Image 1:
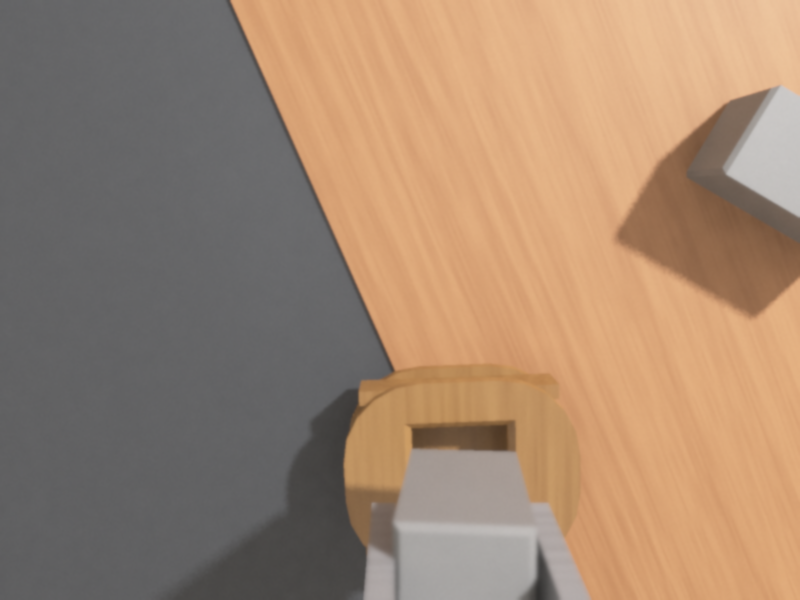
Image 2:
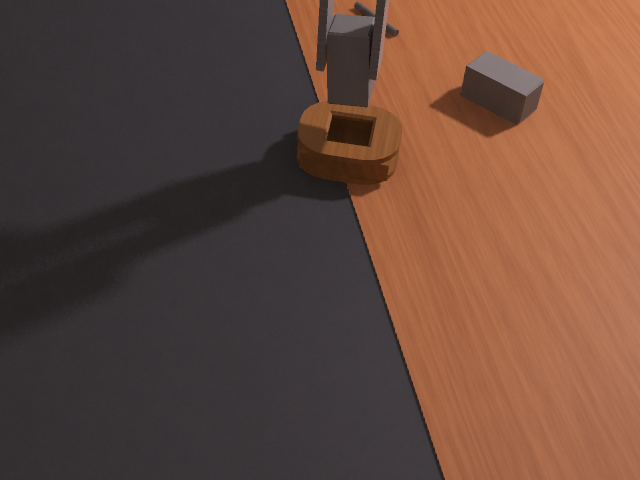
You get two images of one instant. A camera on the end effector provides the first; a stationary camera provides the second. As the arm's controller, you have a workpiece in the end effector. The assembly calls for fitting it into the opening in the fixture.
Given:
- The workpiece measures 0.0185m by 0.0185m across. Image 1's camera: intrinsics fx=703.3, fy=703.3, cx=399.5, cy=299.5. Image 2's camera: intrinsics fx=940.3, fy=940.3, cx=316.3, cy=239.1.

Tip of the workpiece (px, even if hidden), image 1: [463, 499]
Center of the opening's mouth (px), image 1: [461, 475]
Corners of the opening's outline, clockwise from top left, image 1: [411, 430], [509, 426], [510, 519], [414, 522]
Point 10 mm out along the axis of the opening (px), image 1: [465, 495]
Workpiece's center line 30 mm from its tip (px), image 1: [463, 576]
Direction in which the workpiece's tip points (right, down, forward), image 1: [0.09, -0.07, 0.99]
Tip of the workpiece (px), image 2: [351, 95]
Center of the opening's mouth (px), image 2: [350, 128]
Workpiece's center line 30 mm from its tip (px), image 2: [351, 36]
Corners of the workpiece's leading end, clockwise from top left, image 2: [336, 84], [372, 87], [366, 107], [329, 103]
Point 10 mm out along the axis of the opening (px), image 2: [351, 111]
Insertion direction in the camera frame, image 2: [-0.05, 0.70, 0.72]
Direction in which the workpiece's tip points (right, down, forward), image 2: [0.02, 0.76, 0.65]
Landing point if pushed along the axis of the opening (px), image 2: [348, 124]
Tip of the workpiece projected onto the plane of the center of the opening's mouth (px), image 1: [455, 464]
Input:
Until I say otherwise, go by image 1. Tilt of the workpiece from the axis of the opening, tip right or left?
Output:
Right
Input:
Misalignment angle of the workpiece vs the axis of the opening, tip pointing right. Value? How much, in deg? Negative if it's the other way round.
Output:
4
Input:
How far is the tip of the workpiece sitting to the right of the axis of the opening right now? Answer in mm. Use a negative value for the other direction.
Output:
-0.7
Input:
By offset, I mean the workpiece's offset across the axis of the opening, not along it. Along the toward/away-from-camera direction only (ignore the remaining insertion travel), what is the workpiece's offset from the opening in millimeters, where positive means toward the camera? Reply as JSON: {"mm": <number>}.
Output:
{"mm": 2.5}
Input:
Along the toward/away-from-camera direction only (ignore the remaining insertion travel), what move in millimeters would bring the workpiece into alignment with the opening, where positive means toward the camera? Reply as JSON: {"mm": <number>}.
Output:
{"mm": -2.5}
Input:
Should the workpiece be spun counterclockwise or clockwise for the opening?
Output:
Counterclockwise
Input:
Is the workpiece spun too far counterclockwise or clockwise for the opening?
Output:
Clockwise
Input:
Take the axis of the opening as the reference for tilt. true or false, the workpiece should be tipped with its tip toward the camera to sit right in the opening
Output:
true
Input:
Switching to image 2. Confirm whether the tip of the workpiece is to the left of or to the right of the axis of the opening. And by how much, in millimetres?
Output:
Left, 0.9 mm
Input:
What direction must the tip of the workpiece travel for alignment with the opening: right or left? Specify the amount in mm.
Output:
Right, 0.9 mm
